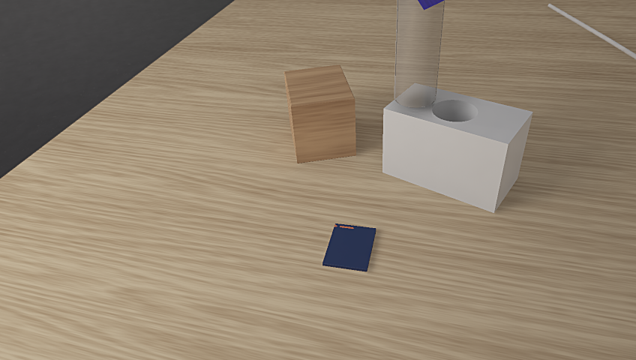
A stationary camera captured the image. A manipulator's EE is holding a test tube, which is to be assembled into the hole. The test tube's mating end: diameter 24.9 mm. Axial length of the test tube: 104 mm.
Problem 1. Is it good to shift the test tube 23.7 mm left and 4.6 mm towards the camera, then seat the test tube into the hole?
No. That move goes the wrong way. Move the test tube 23.7 mm right and 4.6 mm towards the camera. Then push it straight in.
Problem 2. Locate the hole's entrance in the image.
[454, 110]
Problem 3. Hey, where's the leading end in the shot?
[414, 98]
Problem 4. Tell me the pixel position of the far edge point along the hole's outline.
[454, 99]
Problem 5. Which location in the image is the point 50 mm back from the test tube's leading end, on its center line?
[420, 15]
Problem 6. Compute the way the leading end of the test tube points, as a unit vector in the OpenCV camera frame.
[0.07, 0.79, 0.60]
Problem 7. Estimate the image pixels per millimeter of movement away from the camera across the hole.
0.8
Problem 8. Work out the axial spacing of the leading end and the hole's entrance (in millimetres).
3.9 mm
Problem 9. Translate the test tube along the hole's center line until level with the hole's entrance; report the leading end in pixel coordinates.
[414, 104]
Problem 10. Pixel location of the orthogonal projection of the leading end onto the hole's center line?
[455, 104]
